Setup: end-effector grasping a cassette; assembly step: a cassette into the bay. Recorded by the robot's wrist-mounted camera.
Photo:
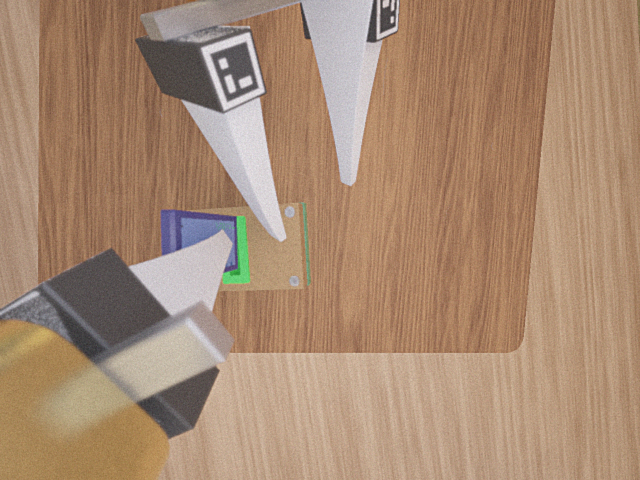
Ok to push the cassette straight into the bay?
No. Tilt the cassette's back end 2.6 deg toward the bottom of the picture and 2.8 deg nearer to the camera, pivoting on its tip. Turn it 2.6 deg anticlockwise, as seen from its back end. Move the cassette 5 mm toward the bottom of the picture and 6 mm further from the camera. Then guide it straight in.
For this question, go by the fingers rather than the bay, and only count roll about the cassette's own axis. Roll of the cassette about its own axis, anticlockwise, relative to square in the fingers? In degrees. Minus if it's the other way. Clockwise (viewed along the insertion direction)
-27.1
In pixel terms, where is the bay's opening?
(233, 250)
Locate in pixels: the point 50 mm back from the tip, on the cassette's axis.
(174, 248)
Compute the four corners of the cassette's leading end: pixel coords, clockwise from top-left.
(229, 218), (236, 218), (237, 267), (230, 267)
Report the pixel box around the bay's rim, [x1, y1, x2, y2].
[225, 224, 240, 275]
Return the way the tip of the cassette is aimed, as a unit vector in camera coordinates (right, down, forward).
[0.18, -0.03, 0.98]
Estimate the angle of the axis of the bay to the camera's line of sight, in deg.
25.6 deg
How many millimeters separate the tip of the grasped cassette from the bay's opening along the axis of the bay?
9 mm
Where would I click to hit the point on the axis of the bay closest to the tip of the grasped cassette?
(226, 252)
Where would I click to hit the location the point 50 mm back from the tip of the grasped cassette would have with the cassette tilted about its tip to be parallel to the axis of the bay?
(180, 252)
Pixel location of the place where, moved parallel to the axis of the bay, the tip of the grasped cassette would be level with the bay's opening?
(239, 241)
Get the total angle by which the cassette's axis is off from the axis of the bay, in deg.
3.8 deg
